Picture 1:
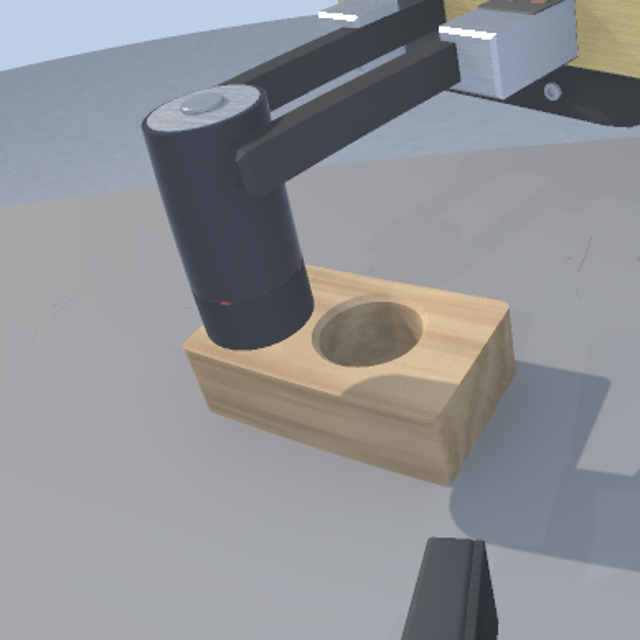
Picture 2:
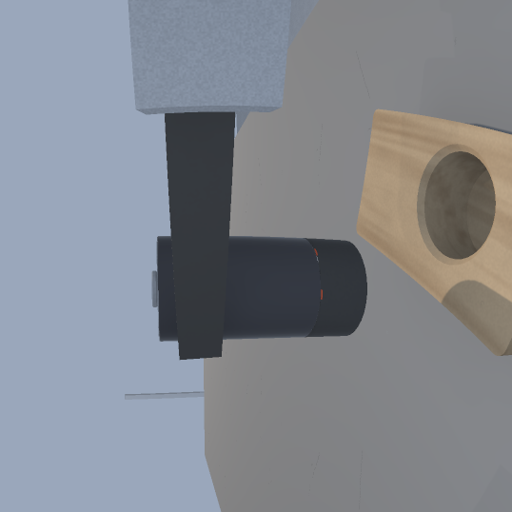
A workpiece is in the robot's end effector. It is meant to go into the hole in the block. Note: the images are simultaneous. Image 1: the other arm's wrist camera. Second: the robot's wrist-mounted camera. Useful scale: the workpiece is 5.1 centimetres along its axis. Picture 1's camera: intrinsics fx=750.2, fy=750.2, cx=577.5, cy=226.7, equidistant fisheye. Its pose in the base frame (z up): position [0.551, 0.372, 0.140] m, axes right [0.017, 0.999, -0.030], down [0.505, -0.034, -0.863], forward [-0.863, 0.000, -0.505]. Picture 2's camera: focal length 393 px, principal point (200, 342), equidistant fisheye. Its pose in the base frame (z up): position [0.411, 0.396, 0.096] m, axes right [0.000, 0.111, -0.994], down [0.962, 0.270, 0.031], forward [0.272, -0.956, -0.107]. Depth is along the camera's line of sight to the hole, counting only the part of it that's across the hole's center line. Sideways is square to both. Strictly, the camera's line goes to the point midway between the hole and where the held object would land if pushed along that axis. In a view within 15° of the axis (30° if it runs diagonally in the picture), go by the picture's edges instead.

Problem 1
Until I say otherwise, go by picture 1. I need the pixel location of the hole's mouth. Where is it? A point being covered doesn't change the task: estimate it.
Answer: (369, 328)

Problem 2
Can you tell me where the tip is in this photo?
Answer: (259, 315)

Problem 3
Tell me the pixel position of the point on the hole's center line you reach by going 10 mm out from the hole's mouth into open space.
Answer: (362, 297)

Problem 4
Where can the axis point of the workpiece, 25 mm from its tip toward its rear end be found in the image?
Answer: (231, 218)

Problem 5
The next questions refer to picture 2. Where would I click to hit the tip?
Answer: (344, 288)

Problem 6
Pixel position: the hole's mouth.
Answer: (452, 203)

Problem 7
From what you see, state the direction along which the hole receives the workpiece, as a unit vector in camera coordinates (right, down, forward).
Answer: [0.99, -0.03, 0.11]

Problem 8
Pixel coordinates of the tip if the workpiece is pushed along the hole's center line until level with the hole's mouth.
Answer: (411, 290)

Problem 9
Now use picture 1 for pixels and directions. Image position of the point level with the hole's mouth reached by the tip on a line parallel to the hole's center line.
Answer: (285, 391)

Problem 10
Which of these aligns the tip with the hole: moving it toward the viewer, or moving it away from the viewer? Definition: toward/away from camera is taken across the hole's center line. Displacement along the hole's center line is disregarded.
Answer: Away

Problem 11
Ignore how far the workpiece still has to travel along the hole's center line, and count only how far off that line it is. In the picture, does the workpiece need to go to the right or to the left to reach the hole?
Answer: It needs to go to the right.

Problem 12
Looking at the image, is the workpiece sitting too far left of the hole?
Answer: Yes

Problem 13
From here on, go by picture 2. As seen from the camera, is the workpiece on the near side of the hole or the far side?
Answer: far
